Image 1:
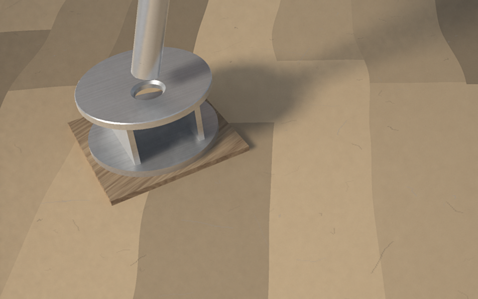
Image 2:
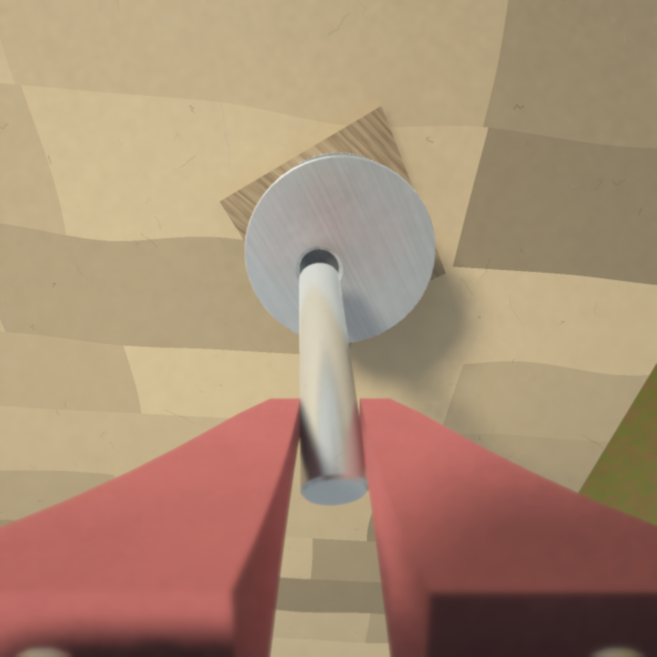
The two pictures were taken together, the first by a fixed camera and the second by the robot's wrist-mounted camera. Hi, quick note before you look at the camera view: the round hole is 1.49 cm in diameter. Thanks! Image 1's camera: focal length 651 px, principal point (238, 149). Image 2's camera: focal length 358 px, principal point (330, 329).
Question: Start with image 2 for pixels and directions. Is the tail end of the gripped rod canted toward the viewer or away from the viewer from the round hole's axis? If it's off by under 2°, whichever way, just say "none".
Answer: away
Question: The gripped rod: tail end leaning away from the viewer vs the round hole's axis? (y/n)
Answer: yes
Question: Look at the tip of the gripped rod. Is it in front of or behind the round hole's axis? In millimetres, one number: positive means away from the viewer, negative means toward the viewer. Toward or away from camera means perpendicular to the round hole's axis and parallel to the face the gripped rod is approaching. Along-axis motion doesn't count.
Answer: 0.2
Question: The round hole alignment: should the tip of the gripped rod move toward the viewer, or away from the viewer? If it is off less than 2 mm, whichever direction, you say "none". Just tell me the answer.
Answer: none
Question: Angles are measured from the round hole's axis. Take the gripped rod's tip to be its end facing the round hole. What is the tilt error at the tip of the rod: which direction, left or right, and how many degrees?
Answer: Left, 5°
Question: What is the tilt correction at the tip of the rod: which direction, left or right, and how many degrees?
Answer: Right, 5°
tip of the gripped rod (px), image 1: (145, 74)
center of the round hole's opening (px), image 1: (148, 89)
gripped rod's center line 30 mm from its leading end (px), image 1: (151, 17)
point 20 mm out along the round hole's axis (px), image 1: (140, 55)
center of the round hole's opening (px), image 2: (319, 270)
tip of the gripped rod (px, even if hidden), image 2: (319, 279)
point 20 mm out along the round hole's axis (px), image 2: (317, 289)
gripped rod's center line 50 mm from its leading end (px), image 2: (328, 396)
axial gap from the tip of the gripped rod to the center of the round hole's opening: 9.2 mm
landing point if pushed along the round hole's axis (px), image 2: (319, 270)
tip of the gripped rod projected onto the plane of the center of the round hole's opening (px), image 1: (148, 89)
